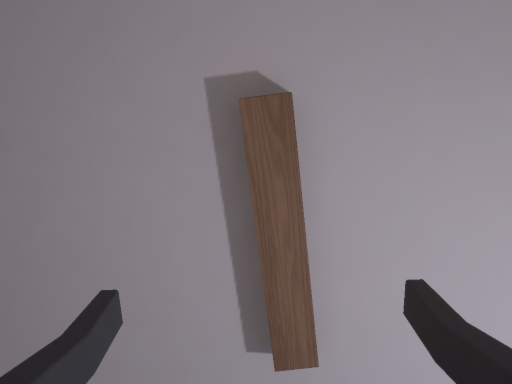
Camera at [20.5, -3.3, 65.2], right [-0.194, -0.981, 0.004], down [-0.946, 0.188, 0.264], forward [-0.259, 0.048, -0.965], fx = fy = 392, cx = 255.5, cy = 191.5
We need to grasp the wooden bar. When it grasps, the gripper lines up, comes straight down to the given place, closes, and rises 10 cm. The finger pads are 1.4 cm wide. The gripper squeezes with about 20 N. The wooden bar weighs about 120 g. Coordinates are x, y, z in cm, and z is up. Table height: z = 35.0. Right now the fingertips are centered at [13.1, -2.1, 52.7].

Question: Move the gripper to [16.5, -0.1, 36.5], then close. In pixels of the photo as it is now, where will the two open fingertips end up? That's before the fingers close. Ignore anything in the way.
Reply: [153, 151] and [291, 146]

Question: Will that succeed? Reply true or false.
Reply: false

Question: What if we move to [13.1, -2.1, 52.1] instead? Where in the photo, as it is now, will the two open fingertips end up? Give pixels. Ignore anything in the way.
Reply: [125, 298] and [398, 289]

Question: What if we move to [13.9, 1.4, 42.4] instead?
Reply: [116, 214] and [282, 208]
